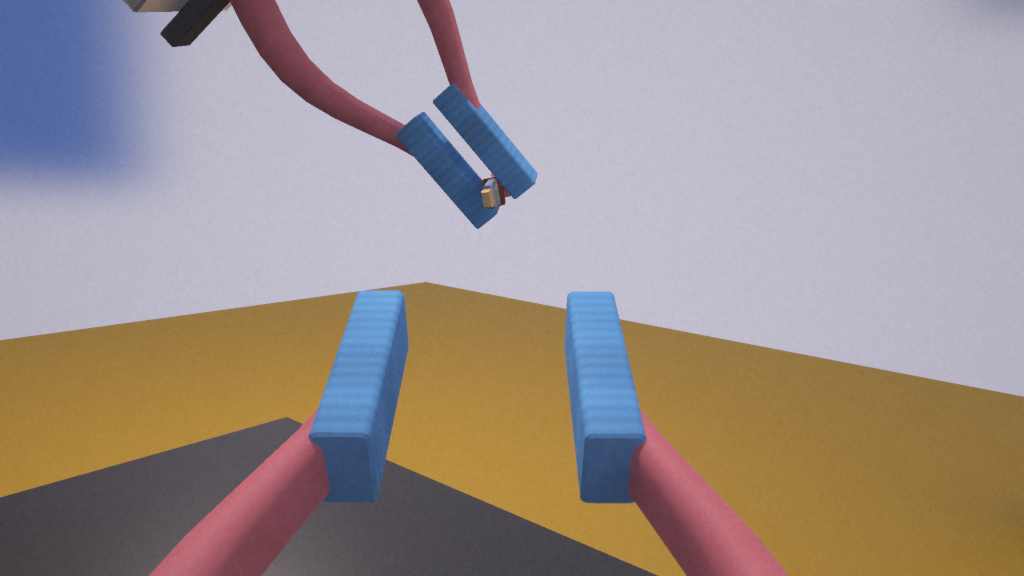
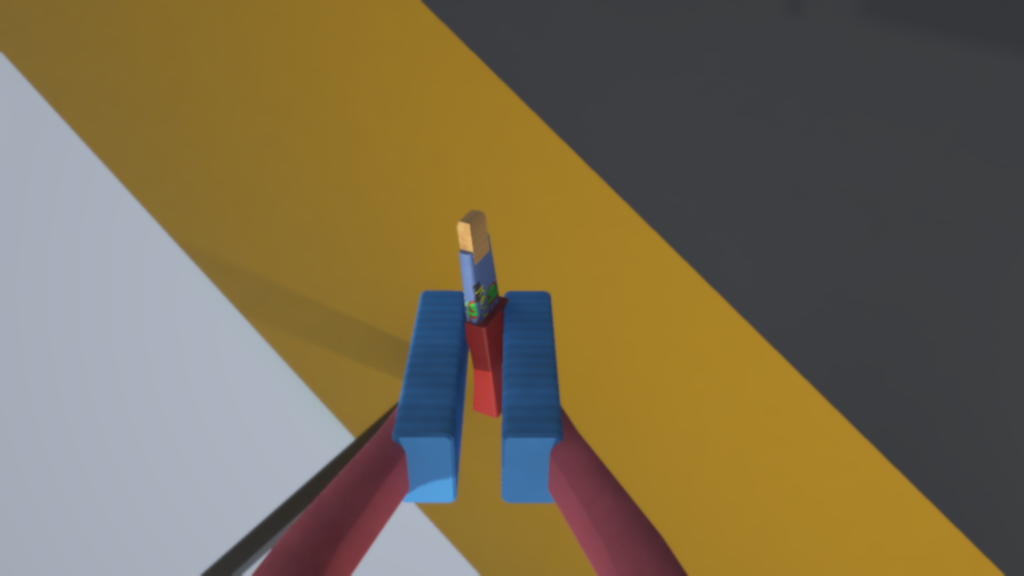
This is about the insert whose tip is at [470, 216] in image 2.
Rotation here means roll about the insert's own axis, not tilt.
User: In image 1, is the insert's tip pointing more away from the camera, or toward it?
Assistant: toward

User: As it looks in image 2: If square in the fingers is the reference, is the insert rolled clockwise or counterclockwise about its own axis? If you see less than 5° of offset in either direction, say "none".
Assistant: clockwise

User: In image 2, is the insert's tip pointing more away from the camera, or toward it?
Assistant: toward
